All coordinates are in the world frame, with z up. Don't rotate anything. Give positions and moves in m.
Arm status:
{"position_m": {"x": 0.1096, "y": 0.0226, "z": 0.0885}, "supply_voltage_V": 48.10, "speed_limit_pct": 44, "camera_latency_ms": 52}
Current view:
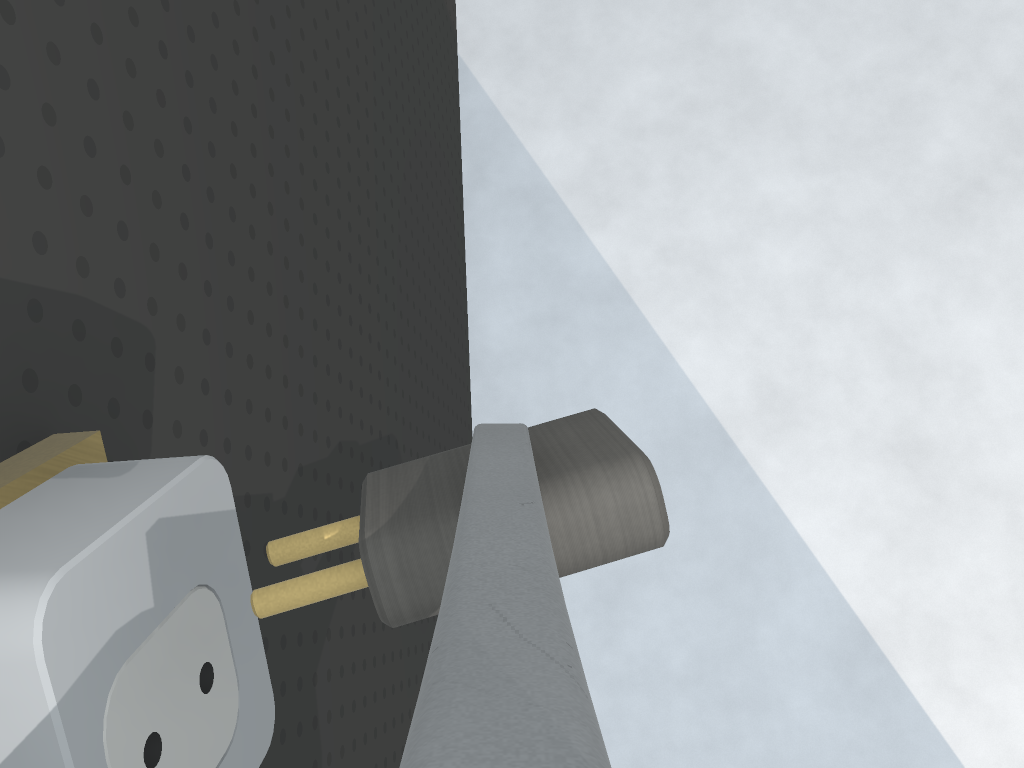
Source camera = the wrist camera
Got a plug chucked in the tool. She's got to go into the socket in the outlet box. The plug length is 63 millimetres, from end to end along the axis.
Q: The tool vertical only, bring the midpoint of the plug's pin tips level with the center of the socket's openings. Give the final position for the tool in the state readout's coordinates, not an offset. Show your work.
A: Now at {"x": 0.1096, "y": 0.0226, "z": 0.0885}
Move by {"x": 0.0000, "y": 0.0000, "z": -0.0151}
x: 0.1096 + 0.0000 = 0.1096
y: 0.0226 + 0.0000 = 0.0226
z: 0.0885 - 0.0151 = 0.0734
=> {"x": 0.1096, "y": 0.0226, "z": 0.0734}
